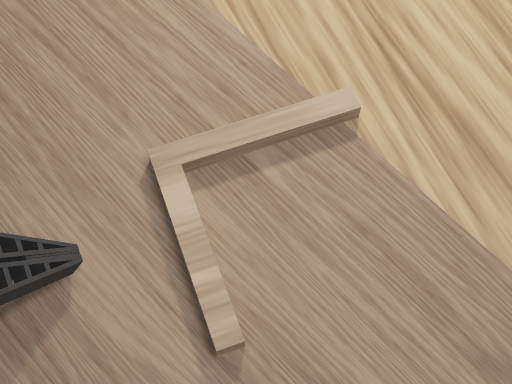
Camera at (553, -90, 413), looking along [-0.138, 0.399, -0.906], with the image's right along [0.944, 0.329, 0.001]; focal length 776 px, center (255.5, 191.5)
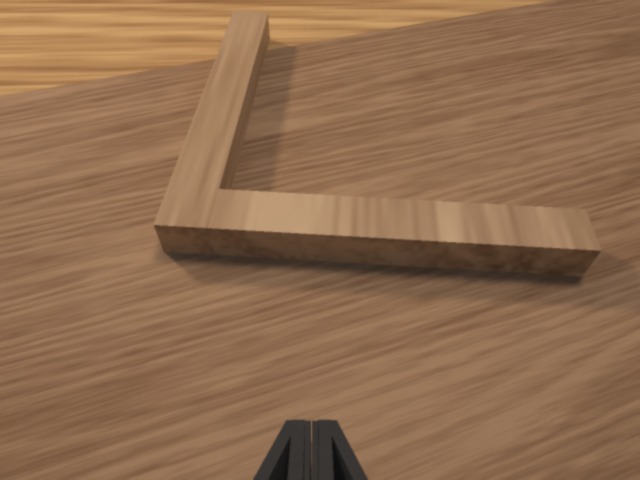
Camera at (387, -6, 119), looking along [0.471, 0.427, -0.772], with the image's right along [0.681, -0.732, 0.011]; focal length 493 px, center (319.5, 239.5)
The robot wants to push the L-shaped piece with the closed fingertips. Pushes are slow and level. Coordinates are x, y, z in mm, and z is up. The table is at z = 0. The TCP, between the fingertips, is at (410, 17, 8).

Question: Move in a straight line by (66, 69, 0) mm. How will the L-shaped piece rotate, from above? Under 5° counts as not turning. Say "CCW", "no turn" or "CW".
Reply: no turn

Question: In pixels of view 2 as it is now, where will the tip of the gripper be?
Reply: (297, 156)

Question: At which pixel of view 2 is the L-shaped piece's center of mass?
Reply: (295, 158)
